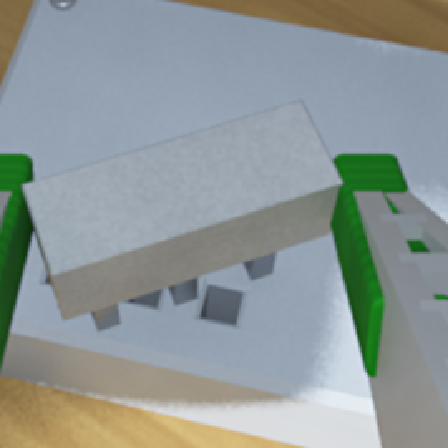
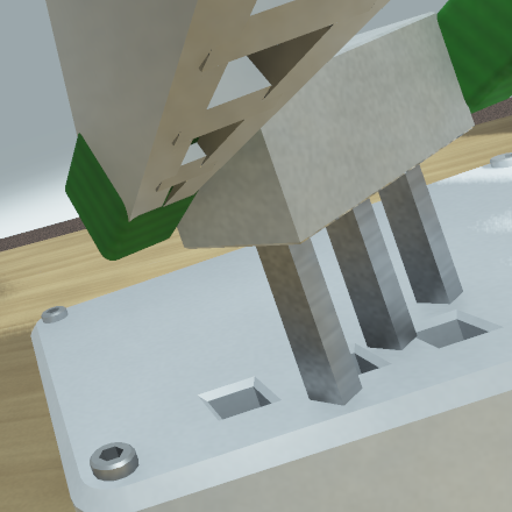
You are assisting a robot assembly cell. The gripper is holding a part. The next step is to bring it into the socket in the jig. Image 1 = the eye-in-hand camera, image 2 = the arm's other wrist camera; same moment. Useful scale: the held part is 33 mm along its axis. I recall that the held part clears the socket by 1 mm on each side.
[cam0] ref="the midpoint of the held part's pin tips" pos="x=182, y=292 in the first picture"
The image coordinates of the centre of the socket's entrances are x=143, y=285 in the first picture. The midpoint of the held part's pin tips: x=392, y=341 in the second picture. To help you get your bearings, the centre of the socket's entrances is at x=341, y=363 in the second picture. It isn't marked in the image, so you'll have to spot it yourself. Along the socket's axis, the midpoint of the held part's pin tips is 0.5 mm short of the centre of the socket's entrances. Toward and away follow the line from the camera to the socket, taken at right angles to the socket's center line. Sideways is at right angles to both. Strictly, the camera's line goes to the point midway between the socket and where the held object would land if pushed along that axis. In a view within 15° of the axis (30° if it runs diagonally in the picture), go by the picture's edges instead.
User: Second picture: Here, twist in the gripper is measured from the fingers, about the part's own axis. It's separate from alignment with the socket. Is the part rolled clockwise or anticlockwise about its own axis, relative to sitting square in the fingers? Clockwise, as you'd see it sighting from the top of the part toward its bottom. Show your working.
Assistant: Across its bottom, its midline runs from x=375, y=340 to x=409, y=343
Square in the fingers, that would run from x=378, y=337 to x=406, y=345
So it's rolled about 20° anticlockwise
So: Anticlockwise
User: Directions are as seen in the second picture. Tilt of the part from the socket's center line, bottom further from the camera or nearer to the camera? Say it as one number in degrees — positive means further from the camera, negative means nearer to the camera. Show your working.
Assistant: If it were straight, the part would be seen about 66° from end-on
It's seen about 66° from end-on
Its top leans 66 - 66 = 0°
So: 0
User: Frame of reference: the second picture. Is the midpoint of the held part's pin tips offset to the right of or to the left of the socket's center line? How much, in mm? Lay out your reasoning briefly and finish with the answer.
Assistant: Bottom at x=392, y=341, socket at x=341, y=363
Gap along the axis ≈ 0.5 mm
Pushed straight in, it lands at x=393, y=345
Its miss has a component of 55.5 px to the right
Scale that way ≈ 10.27 px/mm
Offset = 55.5 / 10.27 = 5.4 mm
So: 5.4 mm right
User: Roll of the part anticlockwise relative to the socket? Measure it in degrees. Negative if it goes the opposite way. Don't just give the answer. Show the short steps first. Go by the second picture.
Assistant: Across its bottom, its midline runs from x=375, y=340 to x=409, y=343
Matched to the socket, that would run from x=382, y=336 to x=402, y=346
So it's rolled about 33° anticlockwise
So: 33
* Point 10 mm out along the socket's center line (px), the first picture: x=141, y=256
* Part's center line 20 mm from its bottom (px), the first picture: x=182, y=230
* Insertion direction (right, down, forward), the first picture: [0.00, 0.47, 0.88]
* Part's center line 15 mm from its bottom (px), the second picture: x=347, y=213
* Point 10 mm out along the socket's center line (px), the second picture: x=312, y=278
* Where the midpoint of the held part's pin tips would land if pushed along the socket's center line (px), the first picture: x=182, y=293
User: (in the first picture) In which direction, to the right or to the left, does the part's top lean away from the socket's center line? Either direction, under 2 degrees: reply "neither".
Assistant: neither
